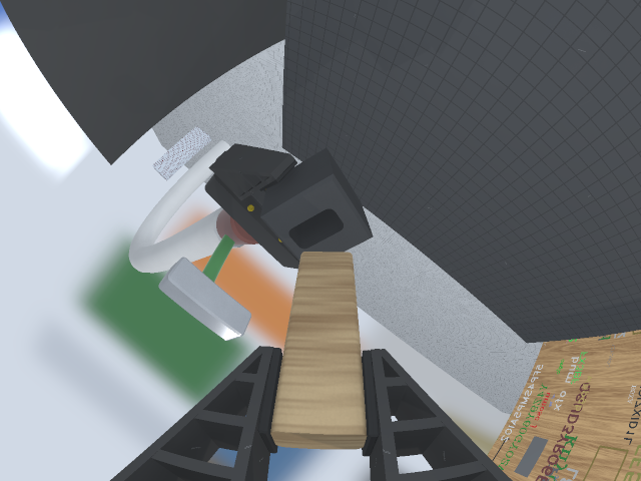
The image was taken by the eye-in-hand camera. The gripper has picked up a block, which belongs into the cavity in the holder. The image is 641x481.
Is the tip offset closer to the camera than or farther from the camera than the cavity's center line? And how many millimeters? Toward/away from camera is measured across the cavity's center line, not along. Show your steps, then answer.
Tip at [326, 262], cavity at [316, 229]
Gap along the axis ≈ 18.9 mm
Pushed straight in, it lands at [323, 239]
Its miss has a component of 10.2 px farther from the camera
Scale that way ≈ 1.55 px/mm
Offset = 10.2 / 1.55 = 6.6 mm
So: farther, 6.6 mm
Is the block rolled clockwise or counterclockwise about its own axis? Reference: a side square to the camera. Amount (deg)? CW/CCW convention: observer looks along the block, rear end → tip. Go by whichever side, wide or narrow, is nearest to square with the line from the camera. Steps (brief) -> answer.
Across its tip, its midline runs from [301, 262] to [352, 263]
Square to the camera, that would run from [301, 261] to [352, 264]
So it's rolled about 2° counterclockwise
So: counterclockwise, 2°
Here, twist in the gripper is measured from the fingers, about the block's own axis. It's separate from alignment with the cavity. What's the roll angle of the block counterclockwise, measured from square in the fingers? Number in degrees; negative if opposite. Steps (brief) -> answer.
Across its tip, its midline runs from [301, 262] to [352, 263]
Square in the fingers, that would run from [301, 262] to [352, 263]
So it's rolled about 0°
So: 0
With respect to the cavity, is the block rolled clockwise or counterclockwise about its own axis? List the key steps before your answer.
Across its tip, its midline runs from [301, 262] to [352, 263]
Matched to the cavity, that would run from [305, 273] to [349, 251]
So it's rolled about 31° clockwise
So: clockwise
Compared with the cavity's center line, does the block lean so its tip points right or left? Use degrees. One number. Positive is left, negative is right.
-5
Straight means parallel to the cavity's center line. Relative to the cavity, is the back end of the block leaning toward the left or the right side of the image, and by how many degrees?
Toward the left side, 5 degrees
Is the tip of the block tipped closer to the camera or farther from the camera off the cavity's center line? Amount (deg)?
farther, 8°
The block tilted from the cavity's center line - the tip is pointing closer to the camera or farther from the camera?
farther
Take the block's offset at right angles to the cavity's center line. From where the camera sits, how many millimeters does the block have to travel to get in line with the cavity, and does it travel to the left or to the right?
3.5 mm, to the left
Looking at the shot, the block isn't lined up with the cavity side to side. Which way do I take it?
Left
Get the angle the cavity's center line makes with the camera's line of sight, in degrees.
35°
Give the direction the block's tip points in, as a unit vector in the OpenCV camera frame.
[0.02, -0.50, 0.86]
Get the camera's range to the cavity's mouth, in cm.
14.7 cm
